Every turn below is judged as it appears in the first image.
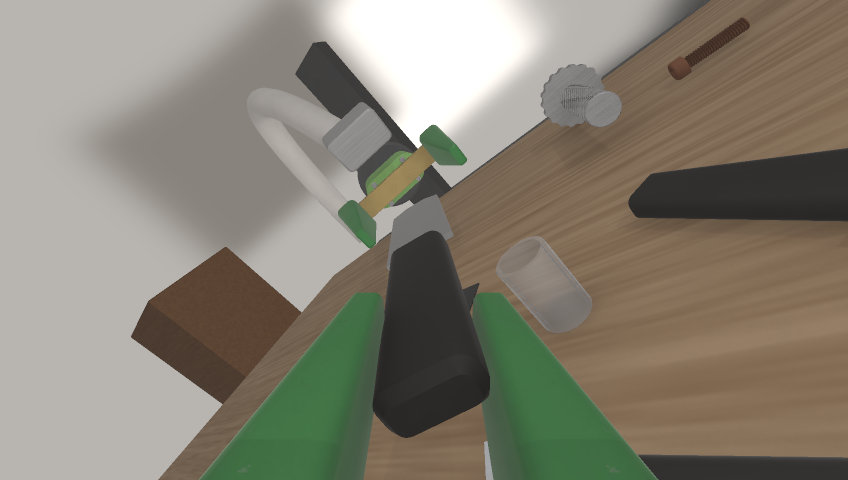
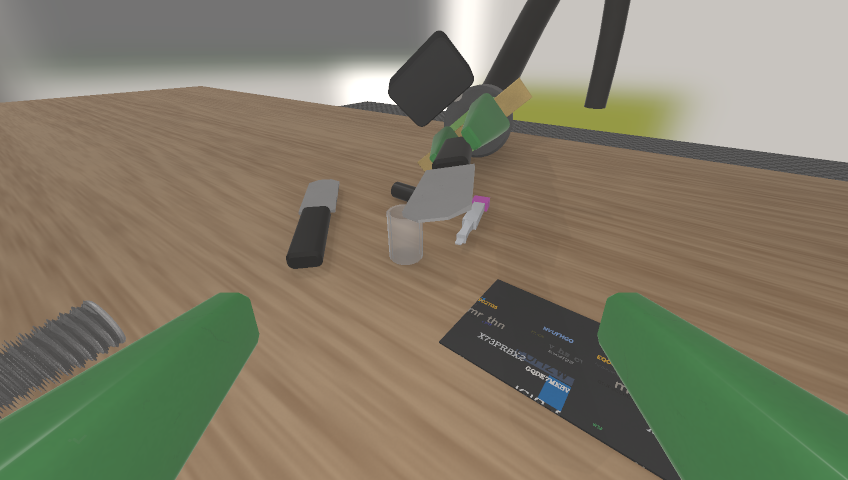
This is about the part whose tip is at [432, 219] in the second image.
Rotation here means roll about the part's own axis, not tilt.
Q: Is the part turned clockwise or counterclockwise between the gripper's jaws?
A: counterclockwise
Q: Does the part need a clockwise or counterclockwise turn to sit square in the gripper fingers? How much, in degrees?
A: clockwise, 30°
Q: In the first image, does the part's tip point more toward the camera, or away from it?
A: away
